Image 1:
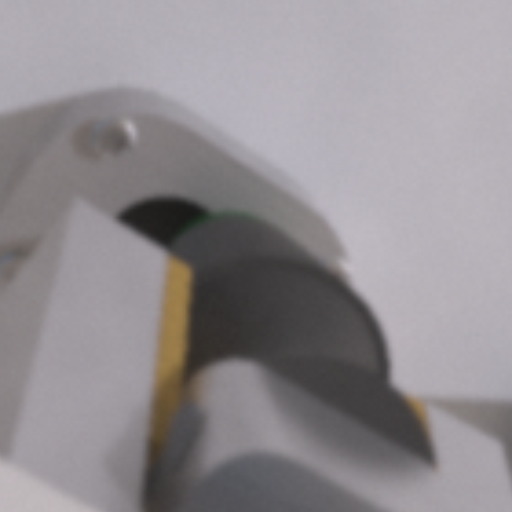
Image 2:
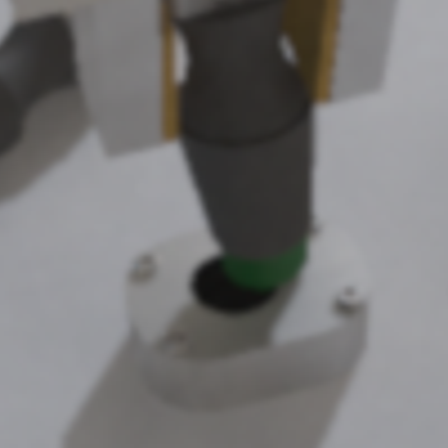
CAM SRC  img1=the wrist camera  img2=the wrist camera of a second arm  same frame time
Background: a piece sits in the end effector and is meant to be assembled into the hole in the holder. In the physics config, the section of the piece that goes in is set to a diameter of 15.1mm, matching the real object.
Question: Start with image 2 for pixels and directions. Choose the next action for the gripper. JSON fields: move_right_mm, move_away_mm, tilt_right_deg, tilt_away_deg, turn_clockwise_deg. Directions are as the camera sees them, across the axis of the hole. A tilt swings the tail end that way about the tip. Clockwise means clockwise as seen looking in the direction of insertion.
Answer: {"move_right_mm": -5.7, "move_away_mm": -4.5, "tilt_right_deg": 4, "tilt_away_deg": -1, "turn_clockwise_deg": 0}
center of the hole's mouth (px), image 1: (165, 259)
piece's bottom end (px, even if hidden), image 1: (228, 272)
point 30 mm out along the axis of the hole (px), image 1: (190, 365)
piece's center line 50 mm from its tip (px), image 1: (281, 447)
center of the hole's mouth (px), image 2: (234, 282)
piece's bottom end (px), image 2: (266, 258)
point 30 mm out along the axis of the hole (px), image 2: (225, 147)
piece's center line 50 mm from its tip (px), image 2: (229, 20)
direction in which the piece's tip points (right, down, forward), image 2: [0.16, 0.80, 0.58]
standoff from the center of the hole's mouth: 0.1 cm
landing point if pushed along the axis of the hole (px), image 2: (266, 261)
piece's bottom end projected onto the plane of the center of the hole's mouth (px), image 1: (227, 270)
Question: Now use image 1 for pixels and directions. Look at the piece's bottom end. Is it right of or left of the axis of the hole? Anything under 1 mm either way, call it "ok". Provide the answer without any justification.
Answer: right
